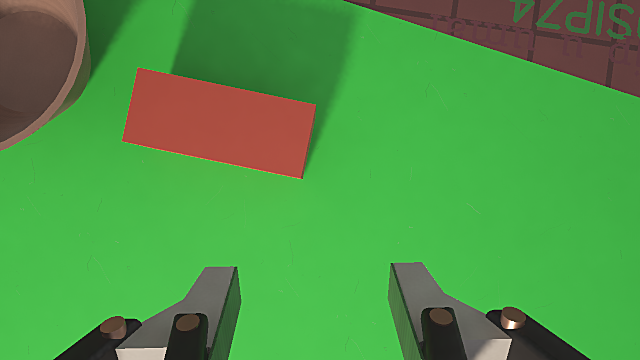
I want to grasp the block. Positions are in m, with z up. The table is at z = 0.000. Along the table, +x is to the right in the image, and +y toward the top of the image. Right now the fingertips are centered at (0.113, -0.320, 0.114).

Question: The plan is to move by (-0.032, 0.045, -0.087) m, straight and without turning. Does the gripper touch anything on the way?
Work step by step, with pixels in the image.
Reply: Path of the gripper's tip: (314, 282) to (250, 146)
Height above the table: 0.114 m to 0.027 m
After 0.093 m, a finger hits the block at (303, 165).
Answer: Yes

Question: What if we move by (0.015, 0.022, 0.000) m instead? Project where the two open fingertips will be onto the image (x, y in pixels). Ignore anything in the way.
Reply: (294, 201) and (442, 198)

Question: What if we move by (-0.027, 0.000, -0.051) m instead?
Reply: (195, 251) and (295, 249)

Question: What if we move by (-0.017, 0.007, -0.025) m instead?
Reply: (202, 244) and (322, 242)
